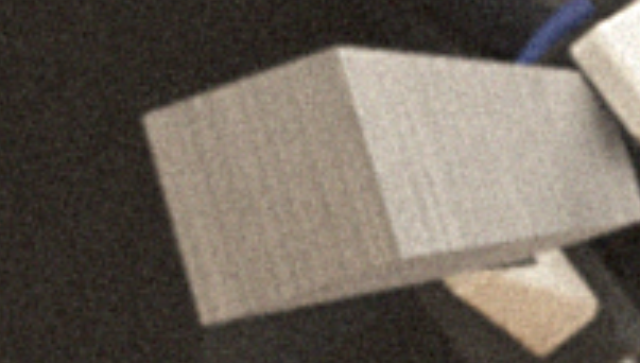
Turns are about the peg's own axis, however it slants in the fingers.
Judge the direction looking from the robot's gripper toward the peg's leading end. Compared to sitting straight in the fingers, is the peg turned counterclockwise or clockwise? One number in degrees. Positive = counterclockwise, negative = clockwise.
20

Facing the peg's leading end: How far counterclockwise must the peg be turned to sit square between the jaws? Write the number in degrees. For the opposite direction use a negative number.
20

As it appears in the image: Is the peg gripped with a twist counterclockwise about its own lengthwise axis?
no

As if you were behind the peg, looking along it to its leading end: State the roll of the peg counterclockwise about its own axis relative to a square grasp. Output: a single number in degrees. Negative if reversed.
20
